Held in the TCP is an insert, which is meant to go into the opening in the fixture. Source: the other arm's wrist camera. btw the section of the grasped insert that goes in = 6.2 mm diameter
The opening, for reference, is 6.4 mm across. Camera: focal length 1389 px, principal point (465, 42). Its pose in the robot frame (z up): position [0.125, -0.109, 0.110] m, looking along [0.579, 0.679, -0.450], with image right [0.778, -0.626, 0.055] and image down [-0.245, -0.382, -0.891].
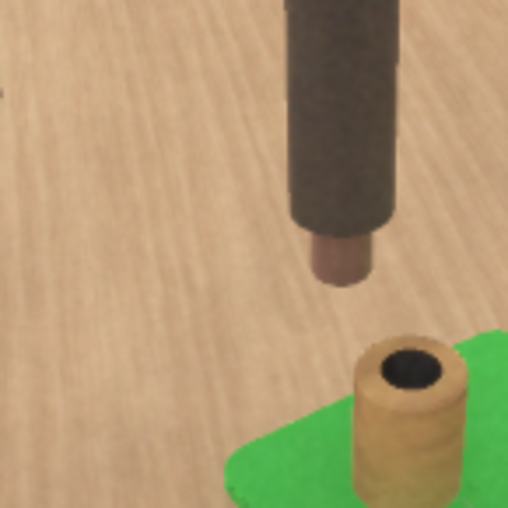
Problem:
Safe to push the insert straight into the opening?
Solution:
No. Shift the insert 0.0074 m right and 0.0039 m closer to the camera. Then guide it straight in.

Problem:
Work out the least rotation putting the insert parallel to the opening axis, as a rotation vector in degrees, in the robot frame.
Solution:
[0, 1, 0]

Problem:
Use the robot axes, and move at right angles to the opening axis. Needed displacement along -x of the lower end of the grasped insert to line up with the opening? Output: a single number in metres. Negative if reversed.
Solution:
-0.0036

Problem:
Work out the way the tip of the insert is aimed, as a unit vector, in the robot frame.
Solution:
[0.02, 0.00, -1.00]

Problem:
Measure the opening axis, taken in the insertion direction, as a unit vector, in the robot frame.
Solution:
[0.00, 0.00, -1.00]

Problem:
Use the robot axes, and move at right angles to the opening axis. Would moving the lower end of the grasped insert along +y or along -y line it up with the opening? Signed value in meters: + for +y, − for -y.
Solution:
-0.0075
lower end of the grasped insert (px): (341, 268)
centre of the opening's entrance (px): (411, 369)
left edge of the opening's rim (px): (379, 368)
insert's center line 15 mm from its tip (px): (342, 142)
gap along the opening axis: 0.0095 m
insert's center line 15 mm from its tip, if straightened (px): (344, 140)
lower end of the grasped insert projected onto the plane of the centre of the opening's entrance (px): (340, 343)
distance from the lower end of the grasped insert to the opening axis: 0.0083 m
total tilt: 1°
